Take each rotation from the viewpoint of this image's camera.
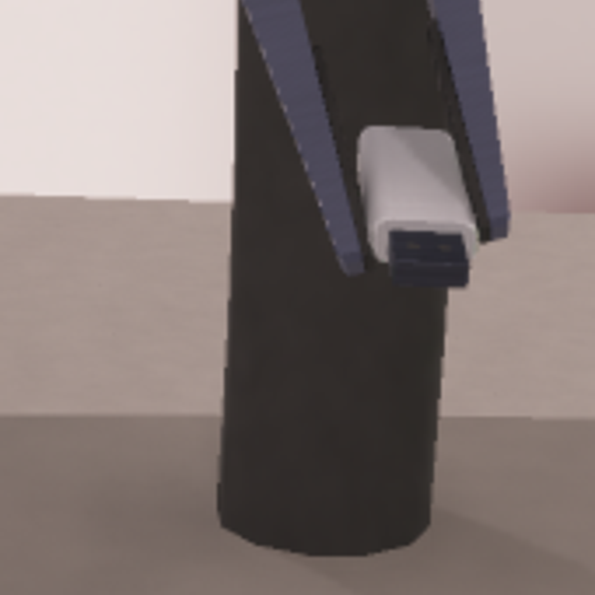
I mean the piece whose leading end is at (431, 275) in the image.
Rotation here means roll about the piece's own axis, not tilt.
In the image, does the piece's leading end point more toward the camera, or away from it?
Toward
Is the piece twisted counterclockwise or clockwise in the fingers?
Clockwise
